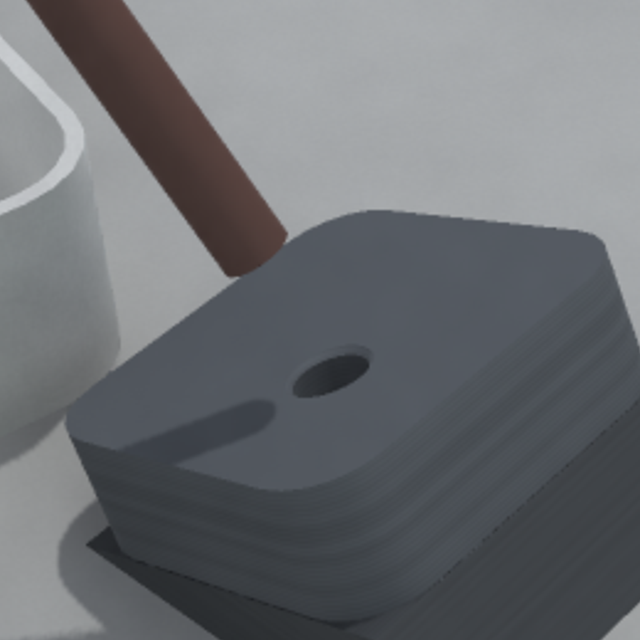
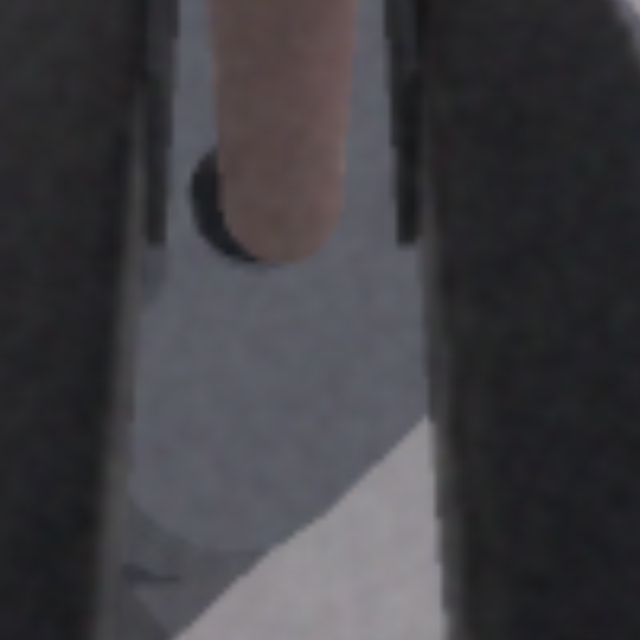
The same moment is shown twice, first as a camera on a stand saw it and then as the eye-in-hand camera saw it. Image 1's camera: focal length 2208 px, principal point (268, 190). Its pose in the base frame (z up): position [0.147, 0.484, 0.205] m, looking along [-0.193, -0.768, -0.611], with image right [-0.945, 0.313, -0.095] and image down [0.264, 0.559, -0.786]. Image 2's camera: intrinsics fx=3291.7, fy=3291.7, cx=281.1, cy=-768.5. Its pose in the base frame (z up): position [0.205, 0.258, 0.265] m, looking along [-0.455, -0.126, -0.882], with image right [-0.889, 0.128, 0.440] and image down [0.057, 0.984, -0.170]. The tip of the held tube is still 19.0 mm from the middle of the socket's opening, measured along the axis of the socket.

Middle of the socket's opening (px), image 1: (328, 371)
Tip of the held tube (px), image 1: (256, 252)
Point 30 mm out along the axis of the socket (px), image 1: (238, 147)
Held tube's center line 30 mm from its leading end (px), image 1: (104, 41)
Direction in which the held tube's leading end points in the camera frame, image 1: [0.55, 0.77, 0.33]
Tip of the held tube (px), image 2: (281, 201)
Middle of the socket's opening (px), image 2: (252, 195)
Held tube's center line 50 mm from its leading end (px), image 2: (281, 24)
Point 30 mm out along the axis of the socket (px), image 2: (345, 102)
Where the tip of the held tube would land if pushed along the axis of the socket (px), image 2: (226, 254)
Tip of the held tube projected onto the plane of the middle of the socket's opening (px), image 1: (313, 394)

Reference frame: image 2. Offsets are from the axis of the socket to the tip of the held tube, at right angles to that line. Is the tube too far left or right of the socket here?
left

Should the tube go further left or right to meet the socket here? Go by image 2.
right

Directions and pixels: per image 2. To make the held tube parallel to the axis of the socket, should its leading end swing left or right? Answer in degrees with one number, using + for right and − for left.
-12.8

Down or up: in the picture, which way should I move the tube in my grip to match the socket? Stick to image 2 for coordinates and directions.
up

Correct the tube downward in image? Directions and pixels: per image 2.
No
